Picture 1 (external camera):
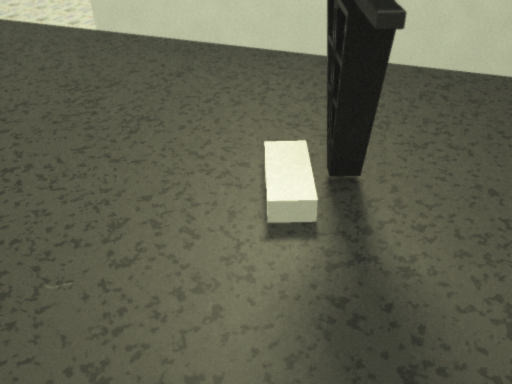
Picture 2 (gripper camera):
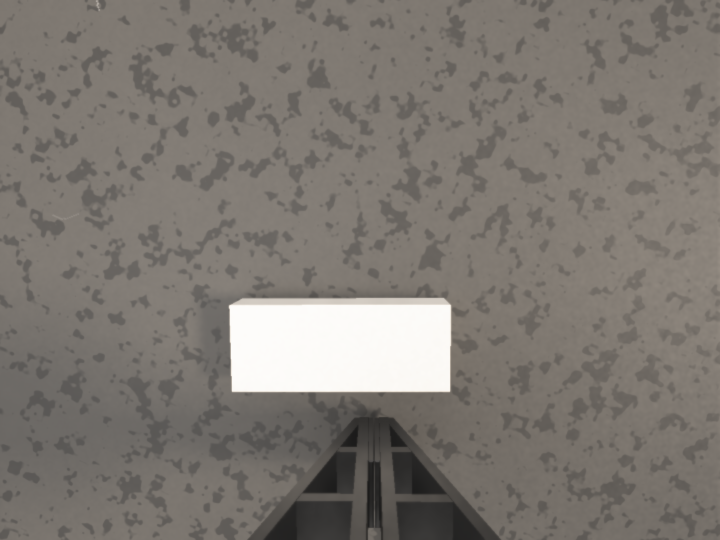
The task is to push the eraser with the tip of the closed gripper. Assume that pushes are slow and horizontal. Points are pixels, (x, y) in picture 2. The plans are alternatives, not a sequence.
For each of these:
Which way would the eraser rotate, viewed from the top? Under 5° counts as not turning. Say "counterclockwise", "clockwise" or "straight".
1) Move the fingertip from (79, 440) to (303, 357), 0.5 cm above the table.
straight
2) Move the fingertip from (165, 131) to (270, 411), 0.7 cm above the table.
counterclockwise
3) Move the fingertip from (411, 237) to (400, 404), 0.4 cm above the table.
clockwise
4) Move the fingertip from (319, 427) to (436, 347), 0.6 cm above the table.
counterclockwise
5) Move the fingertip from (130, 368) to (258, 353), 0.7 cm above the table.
straight
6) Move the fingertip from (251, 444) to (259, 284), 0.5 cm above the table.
clockwise
